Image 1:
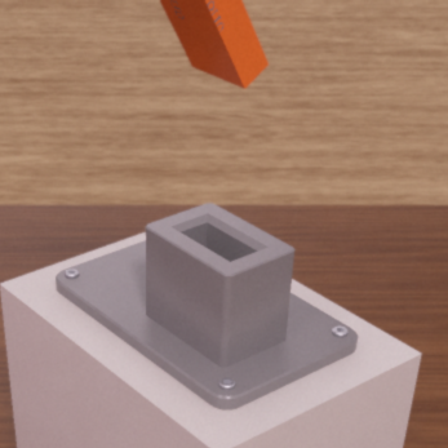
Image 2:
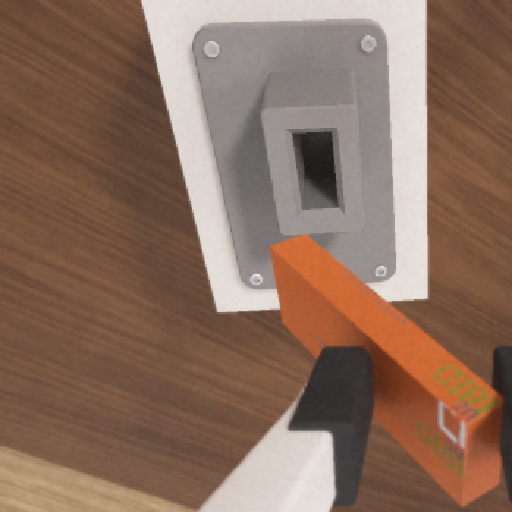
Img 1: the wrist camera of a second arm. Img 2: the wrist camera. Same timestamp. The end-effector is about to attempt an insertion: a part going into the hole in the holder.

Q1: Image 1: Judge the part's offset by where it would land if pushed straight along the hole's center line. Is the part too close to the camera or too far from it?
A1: Too far
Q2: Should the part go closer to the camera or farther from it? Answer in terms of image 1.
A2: Closer
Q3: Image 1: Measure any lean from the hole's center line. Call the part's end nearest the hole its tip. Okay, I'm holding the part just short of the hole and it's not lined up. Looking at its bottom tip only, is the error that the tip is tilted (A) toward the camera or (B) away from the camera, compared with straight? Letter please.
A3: B
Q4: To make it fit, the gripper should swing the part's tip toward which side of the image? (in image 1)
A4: Left
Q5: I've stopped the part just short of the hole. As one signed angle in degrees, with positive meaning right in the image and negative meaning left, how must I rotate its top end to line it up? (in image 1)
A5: 23°
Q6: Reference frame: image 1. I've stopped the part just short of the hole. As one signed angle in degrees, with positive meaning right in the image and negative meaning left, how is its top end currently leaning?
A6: -23°
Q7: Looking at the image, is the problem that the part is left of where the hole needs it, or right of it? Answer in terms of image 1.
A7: It's right of it.
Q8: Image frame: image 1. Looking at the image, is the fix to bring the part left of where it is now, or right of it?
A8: The fix is to bring it left.
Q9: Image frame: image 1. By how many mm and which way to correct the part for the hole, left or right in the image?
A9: 0.8 mm left
